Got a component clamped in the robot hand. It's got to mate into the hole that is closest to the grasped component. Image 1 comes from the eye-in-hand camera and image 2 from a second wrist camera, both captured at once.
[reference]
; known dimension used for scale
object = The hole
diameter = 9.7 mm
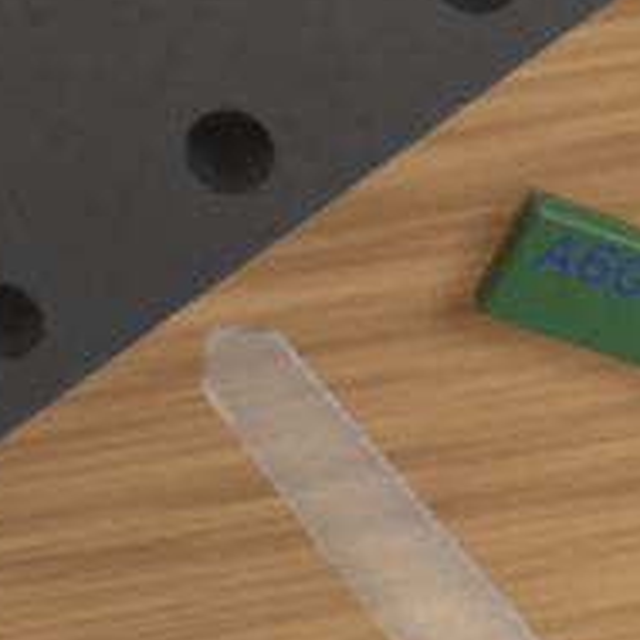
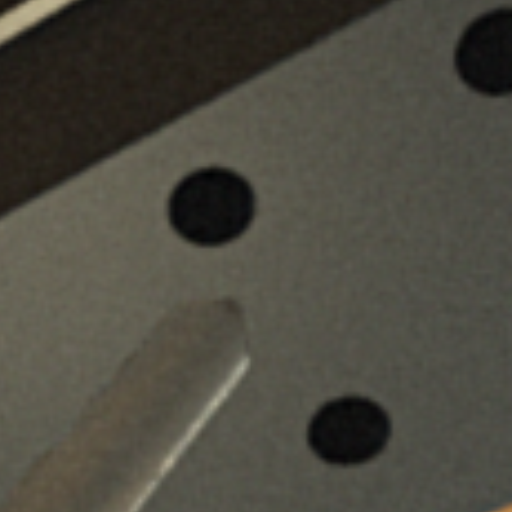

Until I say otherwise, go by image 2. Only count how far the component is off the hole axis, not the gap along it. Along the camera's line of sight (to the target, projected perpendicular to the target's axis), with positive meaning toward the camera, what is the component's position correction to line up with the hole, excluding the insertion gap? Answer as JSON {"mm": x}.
{"mm": -4.7}

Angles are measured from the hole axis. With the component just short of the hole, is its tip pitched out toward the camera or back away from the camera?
Back away from the camera

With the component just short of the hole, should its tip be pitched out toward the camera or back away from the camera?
Out toward the camera

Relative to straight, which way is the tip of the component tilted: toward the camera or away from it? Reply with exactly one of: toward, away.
away

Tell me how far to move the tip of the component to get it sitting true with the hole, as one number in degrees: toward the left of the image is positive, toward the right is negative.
22°

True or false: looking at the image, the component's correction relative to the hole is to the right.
False
